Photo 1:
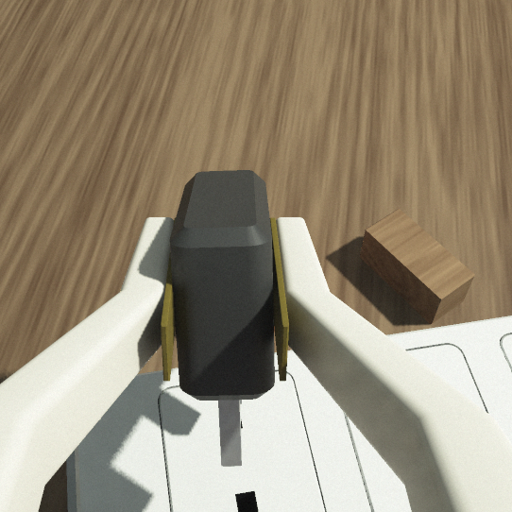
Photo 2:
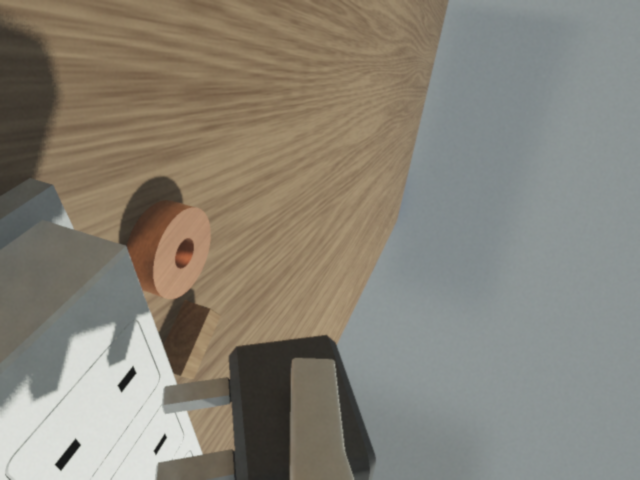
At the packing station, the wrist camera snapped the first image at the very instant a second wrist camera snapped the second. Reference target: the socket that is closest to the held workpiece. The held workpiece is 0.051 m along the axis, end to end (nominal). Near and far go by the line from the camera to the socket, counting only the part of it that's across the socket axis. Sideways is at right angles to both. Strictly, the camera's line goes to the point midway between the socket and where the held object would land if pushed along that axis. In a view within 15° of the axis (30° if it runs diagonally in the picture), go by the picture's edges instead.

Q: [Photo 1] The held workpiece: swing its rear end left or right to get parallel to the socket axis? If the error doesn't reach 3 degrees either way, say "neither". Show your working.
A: Tip at [232, 426]
50 mm back along its center line: [222, 202]
If it were straight, that would be at [228, 298]
The difference has a component of 4.7 px left
At about 5.7 px/mm, that's 4.7 / 5.7 = 0.8 mm
Its rear end leans asin(0.8 / 50) = 1° that way, so its tip points right
Answer: neither
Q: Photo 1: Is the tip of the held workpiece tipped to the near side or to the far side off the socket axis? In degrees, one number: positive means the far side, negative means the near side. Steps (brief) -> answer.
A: If it were straight, the held workpiece would be seen about 23° from end-on
It's seen about 56° from end-on
Its rear end leans 56 - 23 = 33° to the far side, so its tip points to the near side
Answer: -33
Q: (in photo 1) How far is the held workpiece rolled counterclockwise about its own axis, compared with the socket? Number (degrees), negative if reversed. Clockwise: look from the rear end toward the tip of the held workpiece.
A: -10
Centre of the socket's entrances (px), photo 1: [239, 460]
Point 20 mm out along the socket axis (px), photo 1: [238, 425]
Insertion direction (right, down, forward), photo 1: [0.02, 0.62, 0.79]
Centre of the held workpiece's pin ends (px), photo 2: [159, 436]
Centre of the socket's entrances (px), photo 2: [99, 414]
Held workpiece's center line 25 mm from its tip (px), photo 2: [257, 420]
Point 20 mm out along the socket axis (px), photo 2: [162, 442]
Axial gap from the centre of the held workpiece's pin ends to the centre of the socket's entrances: 19.1 mm
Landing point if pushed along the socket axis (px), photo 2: [99, 410]
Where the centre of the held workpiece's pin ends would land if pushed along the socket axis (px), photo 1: [233, 459]
